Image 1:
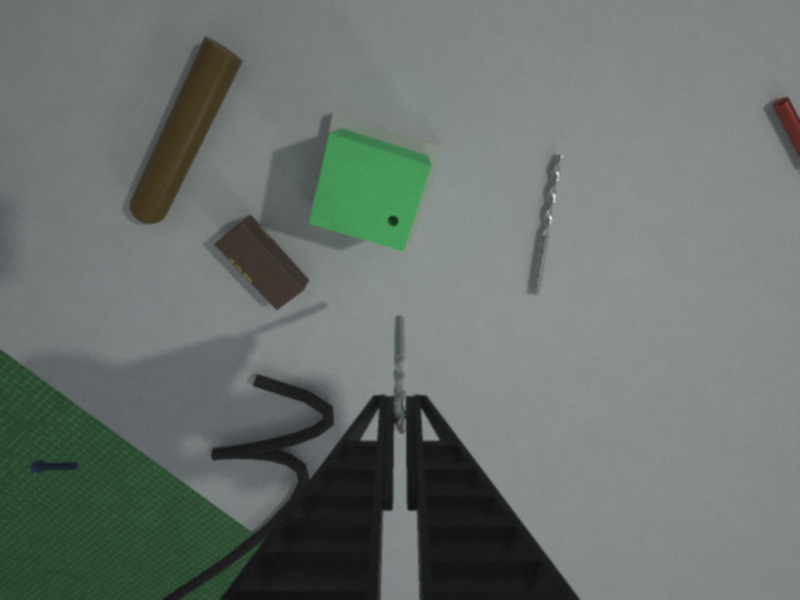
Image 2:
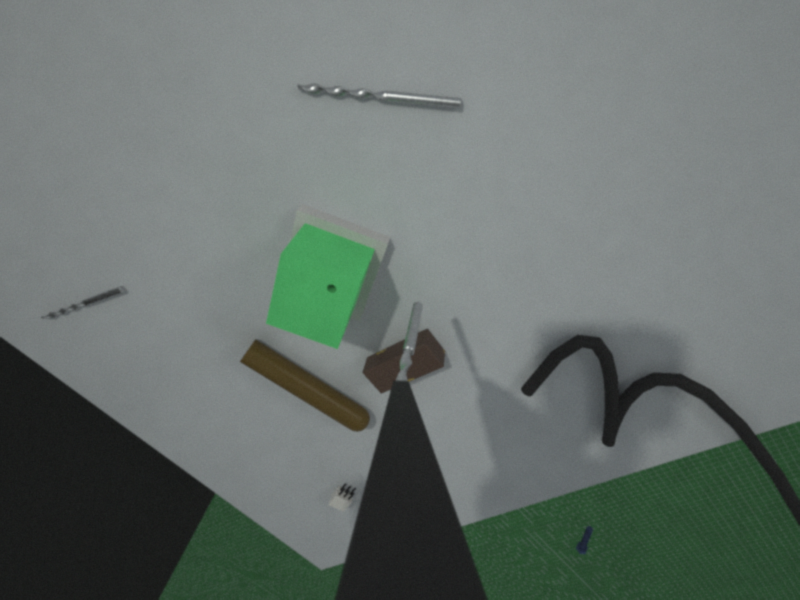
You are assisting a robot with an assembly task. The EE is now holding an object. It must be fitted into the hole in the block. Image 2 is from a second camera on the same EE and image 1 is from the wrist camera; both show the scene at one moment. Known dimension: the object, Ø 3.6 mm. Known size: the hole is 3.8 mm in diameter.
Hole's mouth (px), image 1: x=392, y=221
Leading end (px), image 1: x=399, y=319
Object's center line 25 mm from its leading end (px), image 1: x=399, y=354
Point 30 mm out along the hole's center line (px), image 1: x=389, y=246
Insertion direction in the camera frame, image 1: [0.02, -0.40, 0.91]
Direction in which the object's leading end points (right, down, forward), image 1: [0.00, -0.40, 0.92]
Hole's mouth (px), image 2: x=331, y=288
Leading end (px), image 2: x=417, y=305
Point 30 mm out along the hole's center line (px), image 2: x=307, y=335
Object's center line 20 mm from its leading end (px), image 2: x=411, y=338
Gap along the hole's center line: 0.0087 m
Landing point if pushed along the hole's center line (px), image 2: x=420, y=292
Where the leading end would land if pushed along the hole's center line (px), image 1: x=399, y=309
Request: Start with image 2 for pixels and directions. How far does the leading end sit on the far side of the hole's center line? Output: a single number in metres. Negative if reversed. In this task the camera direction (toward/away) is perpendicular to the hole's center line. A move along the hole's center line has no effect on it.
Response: -0.0119
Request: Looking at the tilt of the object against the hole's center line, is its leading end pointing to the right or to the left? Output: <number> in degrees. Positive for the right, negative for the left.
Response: 0
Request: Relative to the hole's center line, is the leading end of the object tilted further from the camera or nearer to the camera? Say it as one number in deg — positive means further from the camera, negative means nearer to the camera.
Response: 1
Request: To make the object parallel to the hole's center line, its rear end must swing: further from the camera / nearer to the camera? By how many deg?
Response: 1° further
